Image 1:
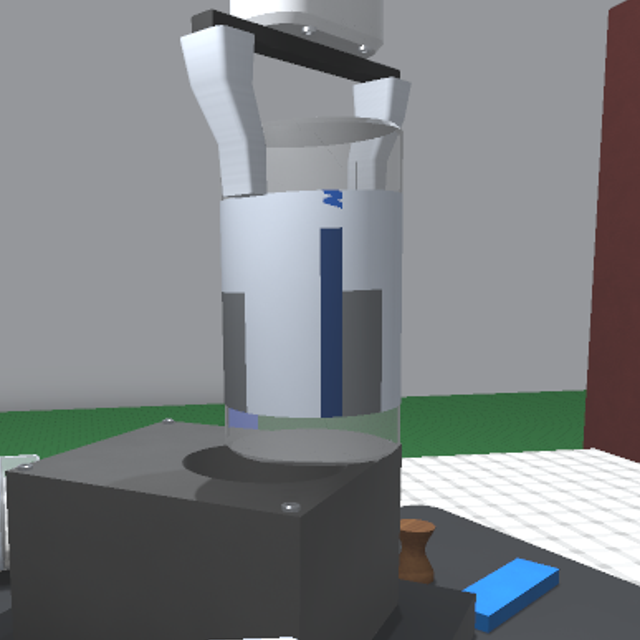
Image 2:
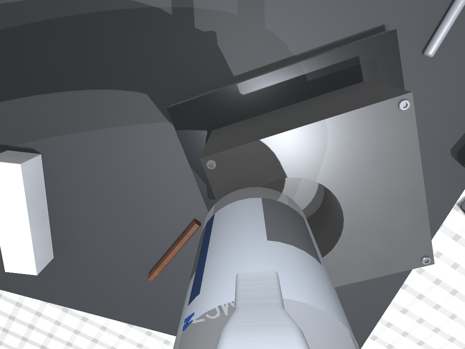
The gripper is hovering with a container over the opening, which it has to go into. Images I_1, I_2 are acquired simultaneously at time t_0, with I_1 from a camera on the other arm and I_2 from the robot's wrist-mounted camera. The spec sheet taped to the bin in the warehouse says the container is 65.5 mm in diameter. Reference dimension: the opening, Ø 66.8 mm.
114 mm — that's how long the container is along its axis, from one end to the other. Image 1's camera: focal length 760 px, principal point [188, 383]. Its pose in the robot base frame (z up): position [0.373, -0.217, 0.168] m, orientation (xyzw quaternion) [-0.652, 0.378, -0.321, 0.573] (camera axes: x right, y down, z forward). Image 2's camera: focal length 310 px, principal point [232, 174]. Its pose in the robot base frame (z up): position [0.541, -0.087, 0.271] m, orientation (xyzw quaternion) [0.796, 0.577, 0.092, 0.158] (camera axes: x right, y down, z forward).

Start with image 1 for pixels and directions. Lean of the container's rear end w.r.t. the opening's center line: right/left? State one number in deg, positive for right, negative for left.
-0.9

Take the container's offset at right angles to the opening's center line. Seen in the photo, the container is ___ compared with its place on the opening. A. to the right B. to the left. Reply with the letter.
A

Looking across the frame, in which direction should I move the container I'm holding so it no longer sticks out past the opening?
To the left.

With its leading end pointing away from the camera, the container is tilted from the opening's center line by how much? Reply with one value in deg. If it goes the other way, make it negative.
0.7

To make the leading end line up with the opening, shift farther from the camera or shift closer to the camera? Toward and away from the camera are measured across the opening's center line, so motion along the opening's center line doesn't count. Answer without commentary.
Farther
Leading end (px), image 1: [311, 445]
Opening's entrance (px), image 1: [264, 461]
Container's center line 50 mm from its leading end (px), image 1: [310, 313]
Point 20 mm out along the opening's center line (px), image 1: [264, 412]
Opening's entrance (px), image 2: [291, 225]
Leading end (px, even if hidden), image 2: [255, 234]
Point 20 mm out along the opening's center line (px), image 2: [296, 242]
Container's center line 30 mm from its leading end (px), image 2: [257, 264]
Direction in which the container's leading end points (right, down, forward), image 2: [0.03, -0.34, 0.94]
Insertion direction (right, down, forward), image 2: [0.04, -0.36, 0.93]
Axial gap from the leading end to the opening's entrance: 10.0 mm
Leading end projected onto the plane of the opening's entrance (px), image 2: [254, 226]
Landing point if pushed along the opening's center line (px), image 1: [311, 471]
